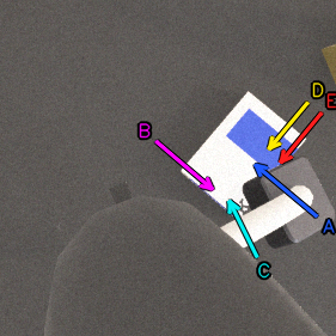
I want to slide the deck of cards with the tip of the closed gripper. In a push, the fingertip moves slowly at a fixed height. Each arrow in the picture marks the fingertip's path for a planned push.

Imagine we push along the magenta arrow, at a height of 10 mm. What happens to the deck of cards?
It slides, and turns counterclockwise by about 30° (seen from above).
